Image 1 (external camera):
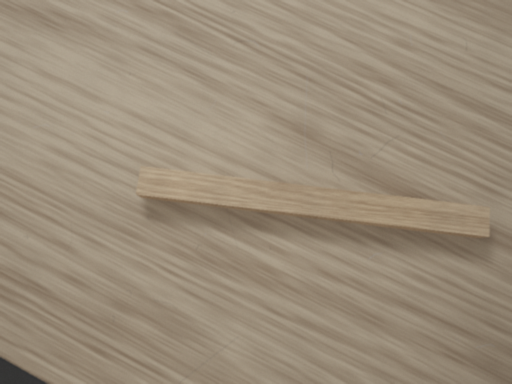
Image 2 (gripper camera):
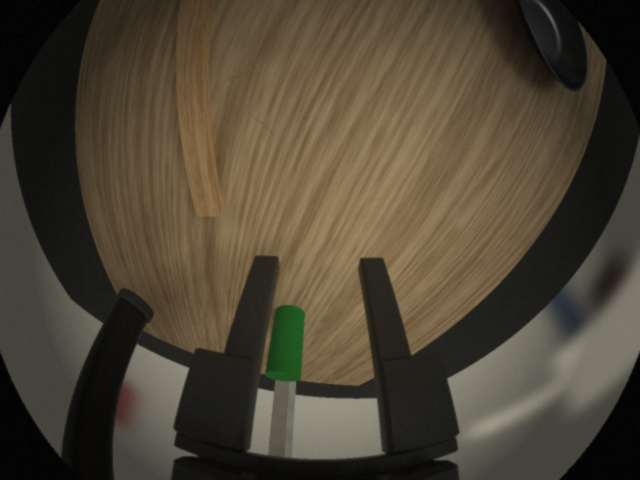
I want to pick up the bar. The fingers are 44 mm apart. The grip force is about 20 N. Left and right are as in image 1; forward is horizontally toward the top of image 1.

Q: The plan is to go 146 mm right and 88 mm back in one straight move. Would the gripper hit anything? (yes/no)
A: yes
